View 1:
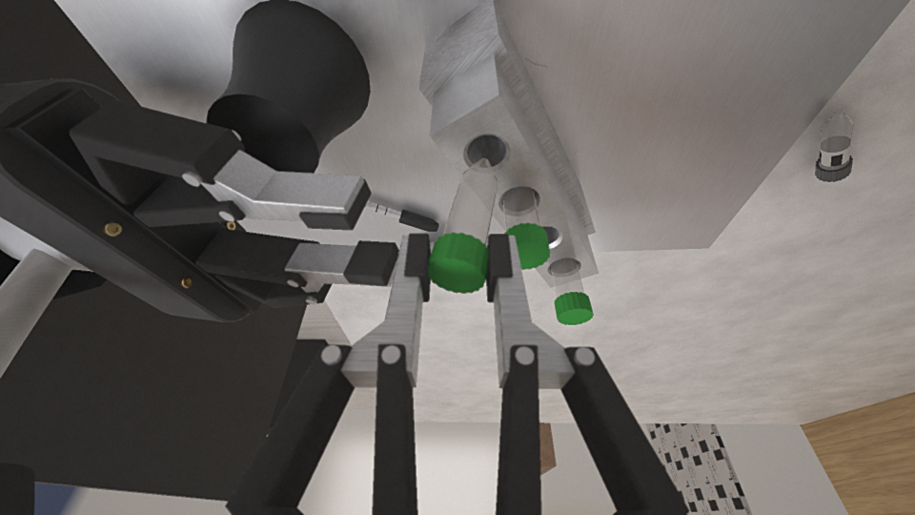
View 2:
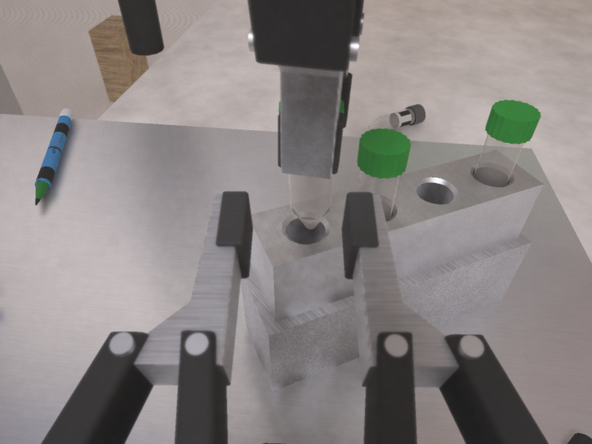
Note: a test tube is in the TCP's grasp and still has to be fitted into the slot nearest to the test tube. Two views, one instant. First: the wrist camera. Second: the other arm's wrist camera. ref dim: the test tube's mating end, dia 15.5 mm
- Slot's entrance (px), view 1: (486, 154)
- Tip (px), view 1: (484, 162)
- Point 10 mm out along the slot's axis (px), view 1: (487, 169)
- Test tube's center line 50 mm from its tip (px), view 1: (461, 253)
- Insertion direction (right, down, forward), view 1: [0.01, -0.79, 0.61]
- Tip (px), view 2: (310, 225)
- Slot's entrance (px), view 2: (305, 227)
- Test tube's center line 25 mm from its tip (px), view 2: (310, 184)
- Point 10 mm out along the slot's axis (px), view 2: (306, 208)
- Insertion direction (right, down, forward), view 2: [-0.01, 0.74, 0.67]
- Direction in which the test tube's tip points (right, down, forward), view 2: [0.02, 0.60, 0.80]
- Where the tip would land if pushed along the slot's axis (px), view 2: (310, 229)
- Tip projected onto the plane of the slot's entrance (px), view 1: (484, 158)
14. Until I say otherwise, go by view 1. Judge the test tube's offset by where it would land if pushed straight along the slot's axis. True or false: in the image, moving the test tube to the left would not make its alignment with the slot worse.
False
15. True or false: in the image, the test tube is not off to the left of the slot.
False
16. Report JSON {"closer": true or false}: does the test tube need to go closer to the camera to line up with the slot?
{"closer": true}
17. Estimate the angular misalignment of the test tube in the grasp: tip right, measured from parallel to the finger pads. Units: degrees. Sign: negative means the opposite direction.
11
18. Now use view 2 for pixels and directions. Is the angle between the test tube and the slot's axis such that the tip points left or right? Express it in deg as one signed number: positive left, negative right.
-1
